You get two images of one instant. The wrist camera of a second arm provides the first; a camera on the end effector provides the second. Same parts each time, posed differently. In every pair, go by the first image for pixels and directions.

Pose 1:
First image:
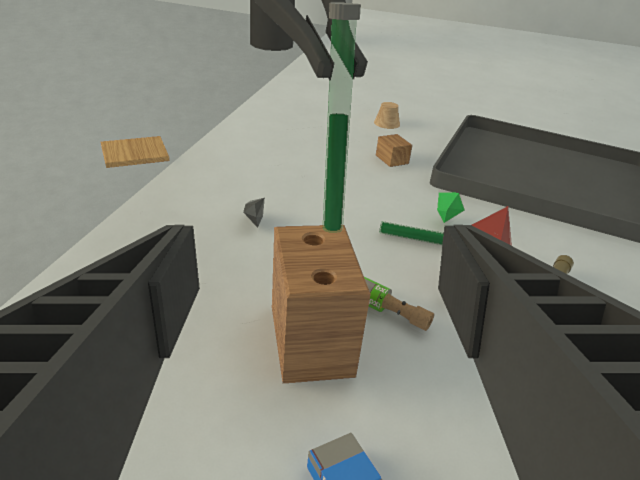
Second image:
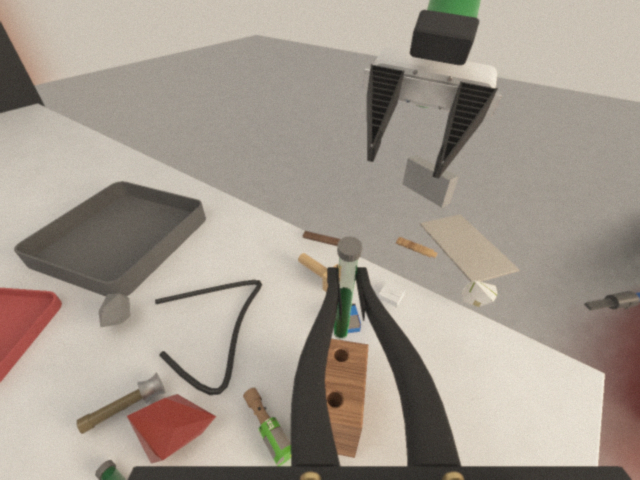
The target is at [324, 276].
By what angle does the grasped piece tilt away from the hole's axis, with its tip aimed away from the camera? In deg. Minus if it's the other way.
-8

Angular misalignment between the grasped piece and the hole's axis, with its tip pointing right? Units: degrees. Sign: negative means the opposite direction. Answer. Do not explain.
3

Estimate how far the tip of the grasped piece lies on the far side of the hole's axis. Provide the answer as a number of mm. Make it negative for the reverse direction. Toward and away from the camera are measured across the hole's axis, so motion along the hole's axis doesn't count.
1

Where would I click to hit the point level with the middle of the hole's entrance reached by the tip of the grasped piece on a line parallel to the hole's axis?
[327, 275]

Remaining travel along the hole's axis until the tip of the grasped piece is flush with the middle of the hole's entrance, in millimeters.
29 mm

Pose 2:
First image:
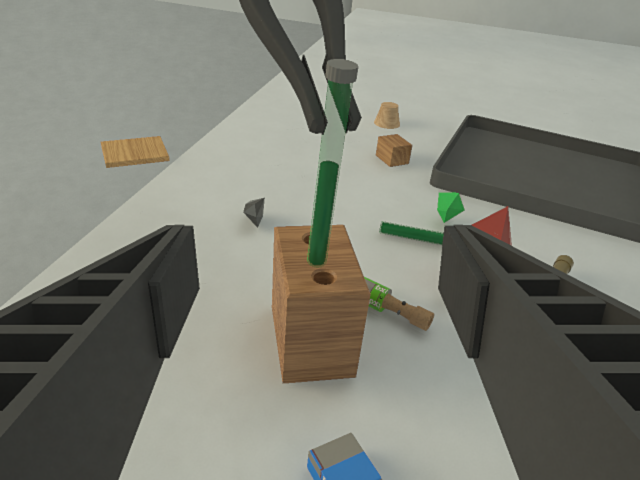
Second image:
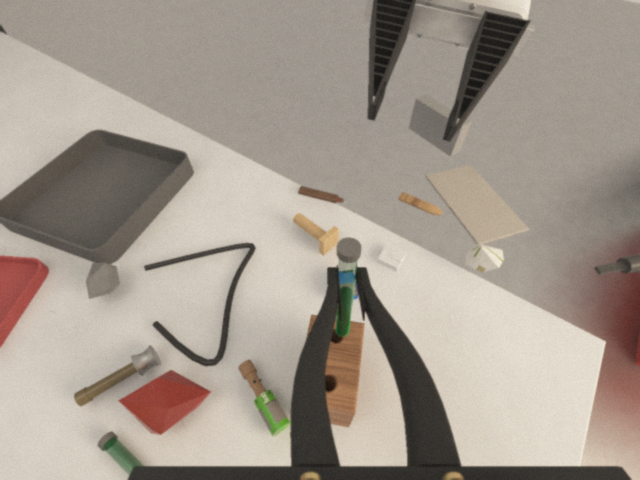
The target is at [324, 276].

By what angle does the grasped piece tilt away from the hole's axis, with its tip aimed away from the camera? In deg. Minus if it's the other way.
2

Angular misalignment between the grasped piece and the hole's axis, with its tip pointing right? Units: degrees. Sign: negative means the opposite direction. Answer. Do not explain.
-2

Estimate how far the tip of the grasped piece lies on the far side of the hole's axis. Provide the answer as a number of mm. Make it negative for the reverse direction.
-1

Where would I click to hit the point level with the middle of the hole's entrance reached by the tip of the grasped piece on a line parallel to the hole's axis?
[315, 276]

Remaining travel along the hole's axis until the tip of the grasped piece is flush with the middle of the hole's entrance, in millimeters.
9 mm

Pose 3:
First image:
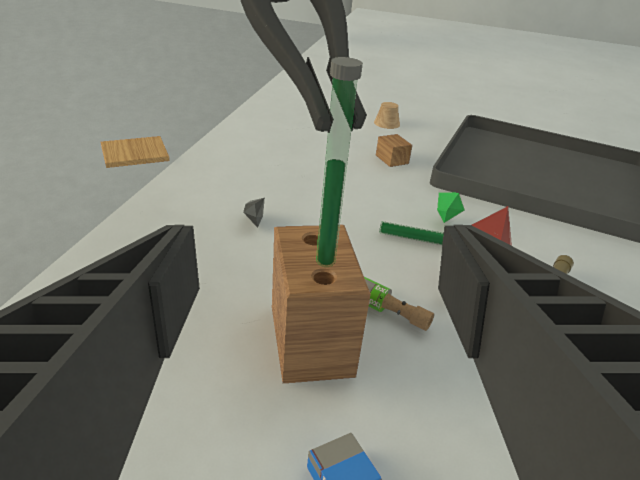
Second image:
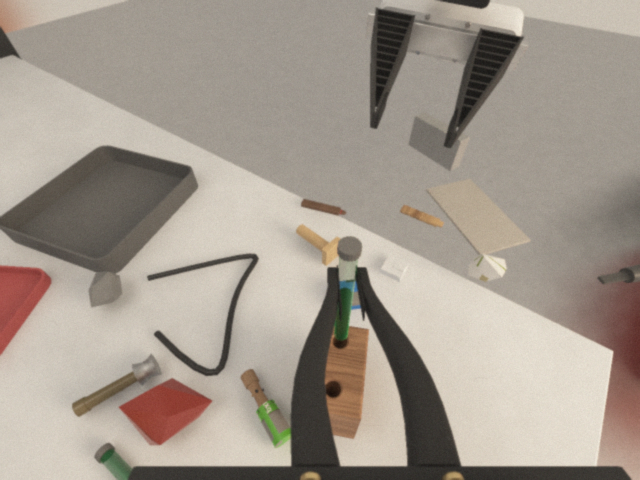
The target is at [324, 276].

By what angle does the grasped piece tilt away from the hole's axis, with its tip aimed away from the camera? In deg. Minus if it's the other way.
0

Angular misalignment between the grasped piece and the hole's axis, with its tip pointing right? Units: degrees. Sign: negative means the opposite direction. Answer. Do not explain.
0

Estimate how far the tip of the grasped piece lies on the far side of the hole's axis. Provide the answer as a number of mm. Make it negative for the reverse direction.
0

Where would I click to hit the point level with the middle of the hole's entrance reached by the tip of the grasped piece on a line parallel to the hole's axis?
[324, 276]

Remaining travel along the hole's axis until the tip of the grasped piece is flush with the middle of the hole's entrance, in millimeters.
10 mm

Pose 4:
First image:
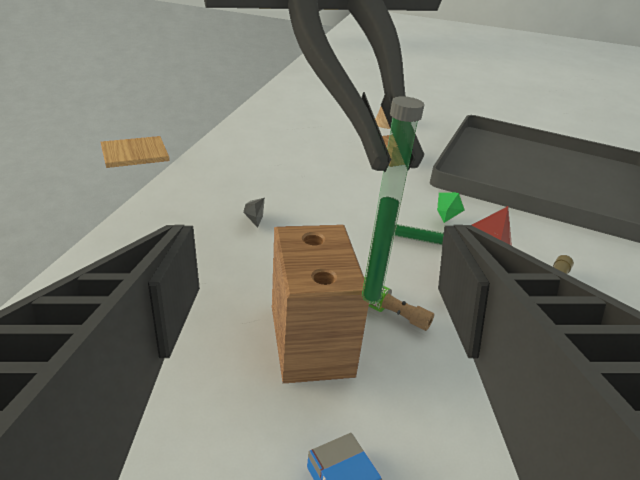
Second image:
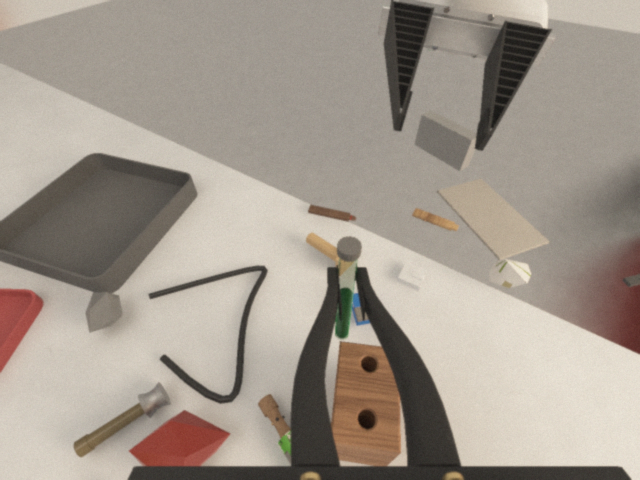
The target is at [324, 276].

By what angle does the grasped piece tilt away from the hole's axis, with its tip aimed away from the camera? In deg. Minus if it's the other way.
0

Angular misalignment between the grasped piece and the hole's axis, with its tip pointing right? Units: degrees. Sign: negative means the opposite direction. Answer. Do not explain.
-1

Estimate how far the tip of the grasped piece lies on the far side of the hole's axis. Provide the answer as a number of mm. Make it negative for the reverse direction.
-12

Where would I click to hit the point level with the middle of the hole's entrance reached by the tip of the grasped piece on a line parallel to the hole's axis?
[371, 297]

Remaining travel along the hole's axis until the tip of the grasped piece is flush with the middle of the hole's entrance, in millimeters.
0 mm
